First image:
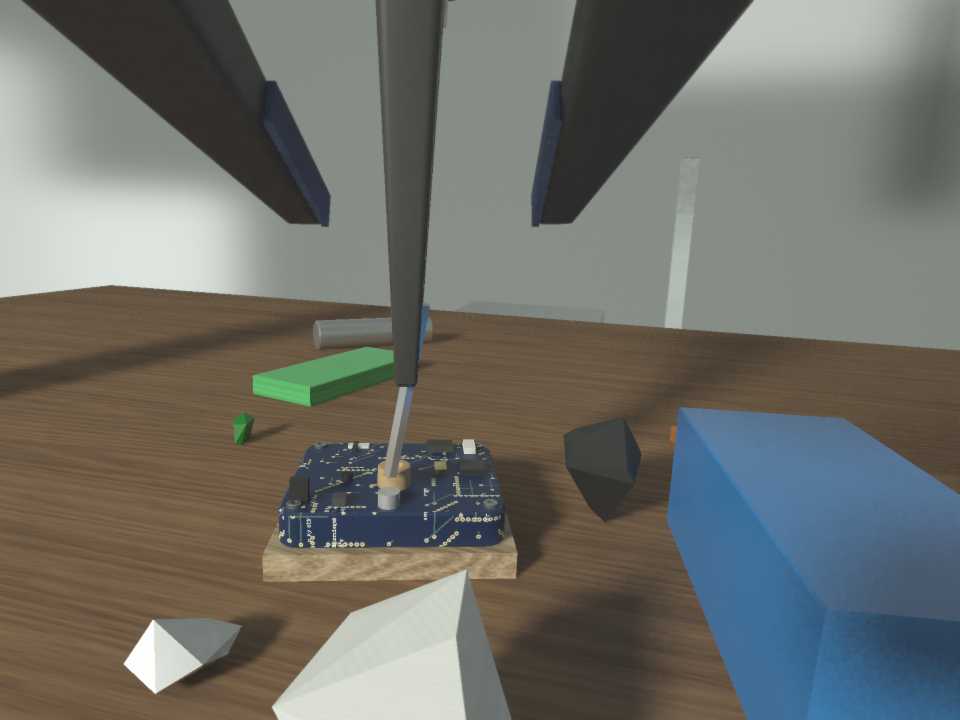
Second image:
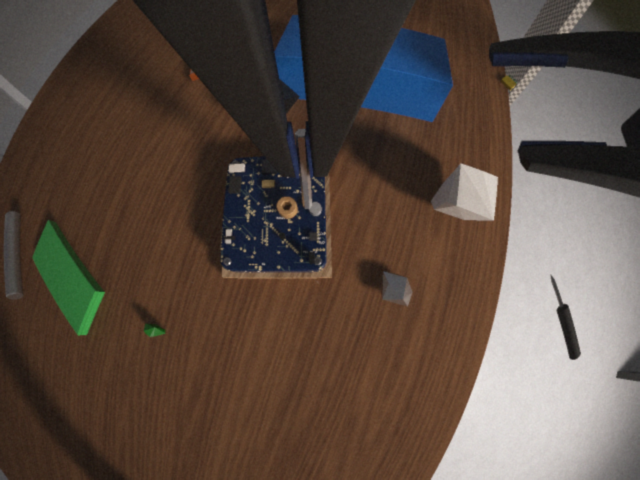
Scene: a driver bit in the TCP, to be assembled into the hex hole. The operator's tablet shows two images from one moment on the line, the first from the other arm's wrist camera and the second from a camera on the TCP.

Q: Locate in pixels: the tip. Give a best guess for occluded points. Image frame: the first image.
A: (389, 475)
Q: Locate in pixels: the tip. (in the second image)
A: (307, 205)
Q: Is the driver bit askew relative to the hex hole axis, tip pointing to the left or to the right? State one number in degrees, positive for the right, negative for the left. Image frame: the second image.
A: -4
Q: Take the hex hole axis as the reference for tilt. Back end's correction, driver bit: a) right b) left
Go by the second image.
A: b
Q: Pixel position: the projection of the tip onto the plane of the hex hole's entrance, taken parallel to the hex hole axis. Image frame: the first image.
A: (389, 479)
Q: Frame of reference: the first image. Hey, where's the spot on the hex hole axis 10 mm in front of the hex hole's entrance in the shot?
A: (394, 438)
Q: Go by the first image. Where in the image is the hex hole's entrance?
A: (394, 465)
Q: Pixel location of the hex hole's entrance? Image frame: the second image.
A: (286, 205)
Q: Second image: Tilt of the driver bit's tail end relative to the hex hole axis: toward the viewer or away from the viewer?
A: away
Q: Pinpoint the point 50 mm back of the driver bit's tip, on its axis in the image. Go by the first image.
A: (417, 334)
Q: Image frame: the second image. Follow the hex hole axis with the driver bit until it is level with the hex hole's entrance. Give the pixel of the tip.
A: (307, 206)
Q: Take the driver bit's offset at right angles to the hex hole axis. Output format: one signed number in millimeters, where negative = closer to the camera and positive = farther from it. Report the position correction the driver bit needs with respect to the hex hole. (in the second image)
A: 4.5
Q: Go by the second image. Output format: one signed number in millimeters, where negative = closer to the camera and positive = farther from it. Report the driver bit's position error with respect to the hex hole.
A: -4.5
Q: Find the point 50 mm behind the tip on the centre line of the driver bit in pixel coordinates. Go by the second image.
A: (302, 149)
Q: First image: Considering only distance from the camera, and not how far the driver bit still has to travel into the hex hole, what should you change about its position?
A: Move it farther from the camera
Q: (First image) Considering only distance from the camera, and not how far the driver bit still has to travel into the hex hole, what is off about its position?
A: It is too close to the camera
